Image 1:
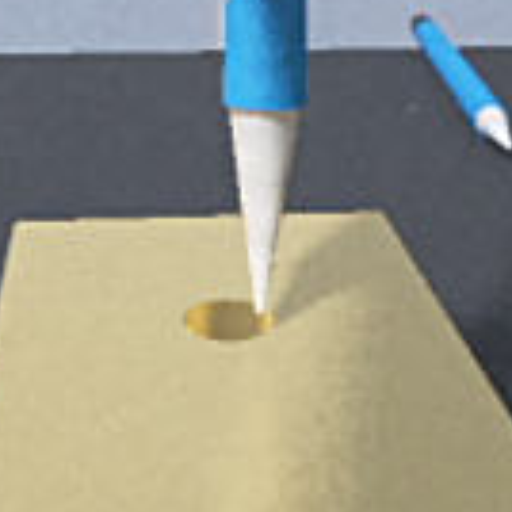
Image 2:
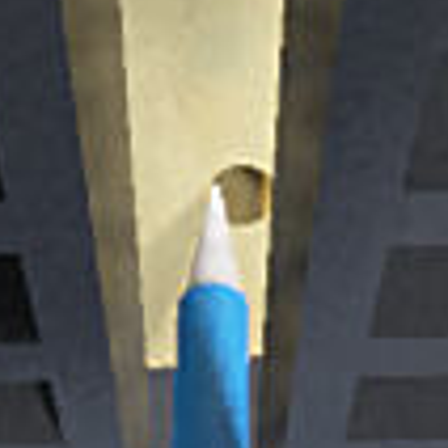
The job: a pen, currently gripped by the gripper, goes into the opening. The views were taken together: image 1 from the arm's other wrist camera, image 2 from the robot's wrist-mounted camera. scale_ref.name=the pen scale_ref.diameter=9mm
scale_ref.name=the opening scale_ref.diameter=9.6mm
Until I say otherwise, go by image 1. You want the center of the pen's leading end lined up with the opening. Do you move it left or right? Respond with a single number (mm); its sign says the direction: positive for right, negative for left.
-3
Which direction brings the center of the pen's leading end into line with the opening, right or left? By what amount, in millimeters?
3 mm left
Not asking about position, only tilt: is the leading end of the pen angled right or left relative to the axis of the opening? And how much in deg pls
1 deg left
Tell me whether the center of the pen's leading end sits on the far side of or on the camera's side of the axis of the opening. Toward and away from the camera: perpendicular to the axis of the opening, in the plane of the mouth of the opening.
Camera's side
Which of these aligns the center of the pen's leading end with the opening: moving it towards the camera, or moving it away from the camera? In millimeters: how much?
3 mm away
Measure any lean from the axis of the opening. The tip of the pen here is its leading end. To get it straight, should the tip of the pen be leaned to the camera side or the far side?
Lean it 8° to the far side.
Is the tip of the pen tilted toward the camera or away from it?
toward
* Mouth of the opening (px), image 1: (227,319)
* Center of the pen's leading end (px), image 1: (260,310)
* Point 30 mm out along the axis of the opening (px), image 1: (229,28)
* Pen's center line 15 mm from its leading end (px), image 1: (263,154)
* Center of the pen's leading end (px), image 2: (215,188)
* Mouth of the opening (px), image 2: (241,196)
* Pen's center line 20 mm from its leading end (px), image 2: (212,307)
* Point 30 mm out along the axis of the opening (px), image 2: (244,349)
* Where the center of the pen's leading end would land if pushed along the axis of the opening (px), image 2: (215,178)
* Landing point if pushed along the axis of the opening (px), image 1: (260,333)
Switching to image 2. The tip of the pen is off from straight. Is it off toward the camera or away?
toward
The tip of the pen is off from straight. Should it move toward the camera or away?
away
